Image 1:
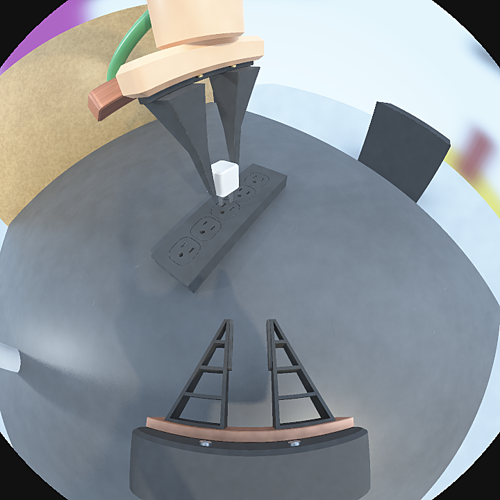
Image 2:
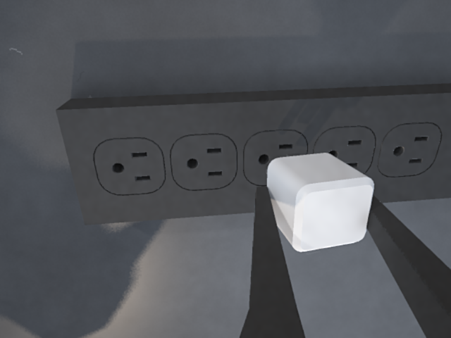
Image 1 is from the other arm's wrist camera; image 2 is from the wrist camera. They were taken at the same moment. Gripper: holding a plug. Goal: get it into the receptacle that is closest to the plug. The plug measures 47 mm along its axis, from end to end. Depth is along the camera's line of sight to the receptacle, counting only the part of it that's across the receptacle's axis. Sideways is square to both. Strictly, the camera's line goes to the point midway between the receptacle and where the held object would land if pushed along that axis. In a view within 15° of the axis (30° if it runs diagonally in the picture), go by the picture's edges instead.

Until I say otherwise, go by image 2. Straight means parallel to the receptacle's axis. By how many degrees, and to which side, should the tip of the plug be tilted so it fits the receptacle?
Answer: 9° to the right
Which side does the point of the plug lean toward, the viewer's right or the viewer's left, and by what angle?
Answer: The viewer's left, 9°
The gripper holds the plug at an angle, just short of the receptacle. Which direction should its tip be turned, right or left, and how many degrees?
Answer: Right, 9 degrees
